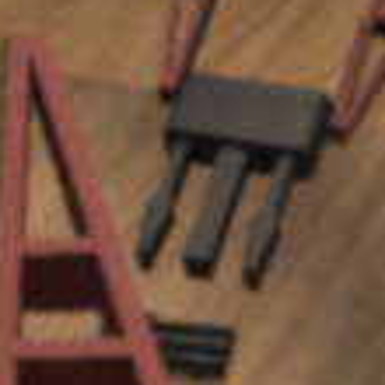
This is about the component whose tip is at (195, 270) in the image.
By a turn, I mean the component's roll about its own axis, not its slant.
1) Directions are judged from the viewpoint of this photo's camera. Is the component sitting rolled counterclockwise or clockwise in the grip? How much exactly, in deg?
counterclockwise, 7 deg
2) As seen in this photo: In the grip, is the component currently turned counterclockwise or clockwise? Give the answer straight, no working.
counterclockwise
